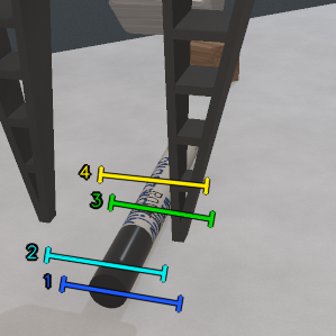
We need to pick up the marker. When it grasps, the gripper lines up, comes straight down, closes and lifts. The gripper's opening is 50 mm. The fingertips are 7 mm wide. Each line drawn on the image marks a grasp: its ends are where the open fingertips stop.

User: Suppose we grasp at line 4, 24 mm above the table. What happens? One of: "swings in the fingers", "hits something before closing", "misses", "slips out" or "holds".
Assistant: misses
